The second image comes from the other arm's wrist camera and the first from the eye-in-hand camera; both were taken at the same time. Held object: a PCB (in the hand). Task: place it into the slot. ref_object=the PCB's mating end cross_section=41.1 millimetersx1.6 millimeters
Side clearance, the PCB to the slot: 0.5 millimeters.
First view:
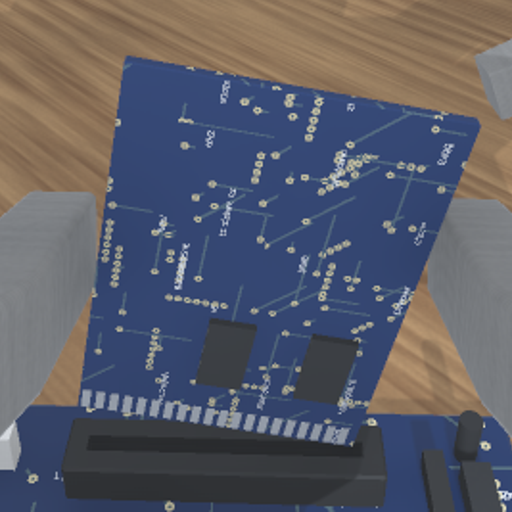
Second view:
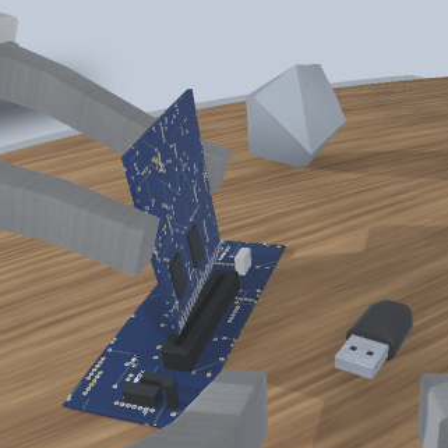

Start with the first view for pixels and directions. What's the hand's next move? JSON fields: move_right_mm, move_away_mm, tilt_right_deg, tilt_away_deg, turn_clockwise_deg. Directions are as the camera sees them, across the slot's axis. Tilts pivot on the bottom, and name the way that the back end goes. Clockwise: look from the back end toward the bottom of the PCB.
{"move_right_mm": 1.2, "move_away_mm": 0.4, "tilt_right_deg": -11, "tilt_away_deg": 2, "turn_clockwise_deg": 0}
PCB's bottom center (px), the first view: (216,422)
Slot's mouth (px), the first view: (224,446)
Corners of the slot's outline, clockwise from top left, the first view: (89,435), (362,442), (364,457), (86,450)
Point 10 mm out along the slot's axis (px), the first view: (224,401)
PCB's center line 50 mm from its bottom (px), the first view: (288,153)
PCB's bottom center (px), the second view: (200,288)
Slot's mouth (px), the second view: (202,306)
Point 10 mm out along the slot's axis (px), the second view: (198,279)
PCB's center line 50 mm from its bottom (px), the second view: (166,148)
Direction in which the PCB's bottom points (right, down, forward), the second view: [0.03, 0.76, 0.65]
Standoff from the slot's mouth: 6 mm
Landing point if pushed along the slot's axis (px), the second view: (202,304)
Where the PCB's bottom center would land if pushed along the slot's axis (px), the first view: (217,449)
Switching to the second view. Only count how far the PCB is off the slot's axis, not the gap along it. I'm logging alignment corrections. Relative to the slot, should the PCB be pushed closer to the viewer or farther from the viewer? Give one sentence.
It should be pushed closer to the viewer.
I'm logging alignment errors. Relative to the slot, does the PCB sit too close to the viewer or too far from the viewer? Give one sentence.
It sits too far from the viewer.
